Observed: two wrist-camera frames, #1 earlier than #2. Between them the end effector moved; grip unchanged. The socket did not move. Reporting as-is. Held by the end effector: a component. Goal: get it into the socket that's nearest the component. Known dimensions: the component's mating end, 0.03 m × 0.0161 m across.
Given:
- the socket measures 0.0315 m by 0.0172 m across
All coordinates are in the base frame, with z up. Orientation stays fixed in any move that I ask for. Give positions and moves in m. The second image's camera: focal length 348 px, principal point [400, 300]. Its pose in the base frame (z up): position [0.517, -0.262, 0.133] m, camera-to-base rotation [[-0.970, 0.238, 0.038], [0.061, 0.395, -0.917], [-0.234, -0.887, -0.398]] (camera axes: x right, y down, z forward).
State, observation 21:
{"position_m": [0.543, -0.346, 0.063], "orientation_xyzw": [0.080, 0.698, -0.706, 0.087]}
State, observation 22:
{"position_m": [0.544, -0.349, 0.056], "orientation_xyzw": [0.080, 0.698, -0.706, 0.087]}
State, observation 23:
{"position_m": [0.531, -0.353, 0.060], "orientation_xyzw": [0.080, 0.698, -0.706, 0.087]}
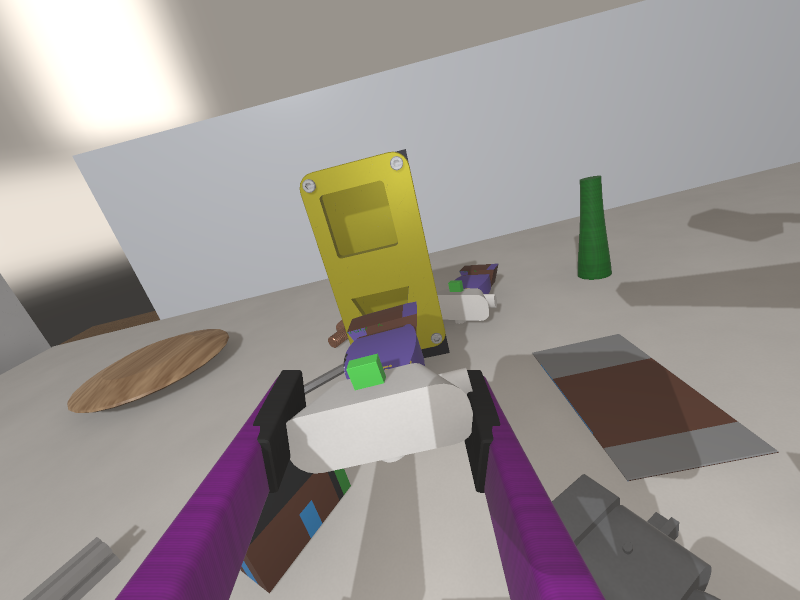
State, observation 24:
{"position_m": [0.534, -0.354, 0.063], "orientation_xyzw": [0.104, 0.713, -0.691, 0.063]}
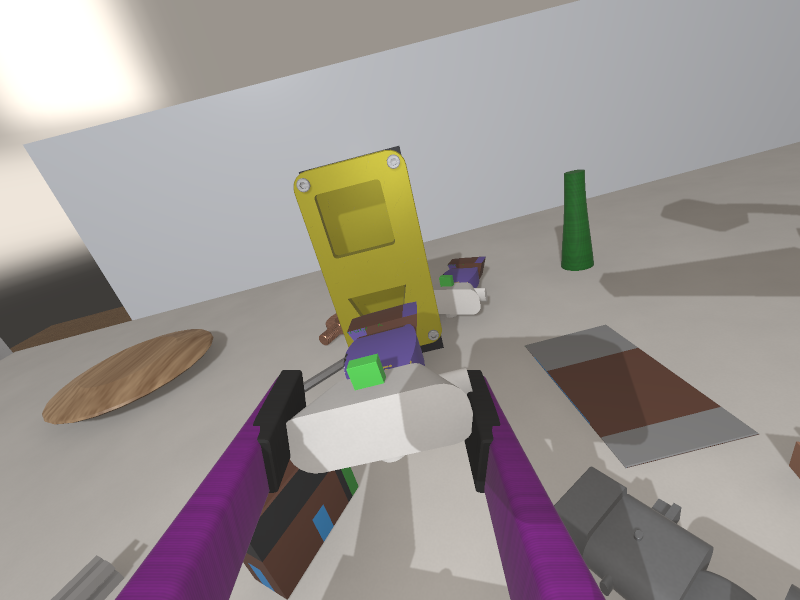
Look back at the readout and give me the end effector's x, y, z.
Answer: [0.534, -0.354, 0.063]
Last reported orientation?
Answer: [0.104, 0.713, -0.691, 0.063]
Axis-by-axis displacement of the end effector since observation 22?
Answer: [-0.010, -0.005, 0.007]
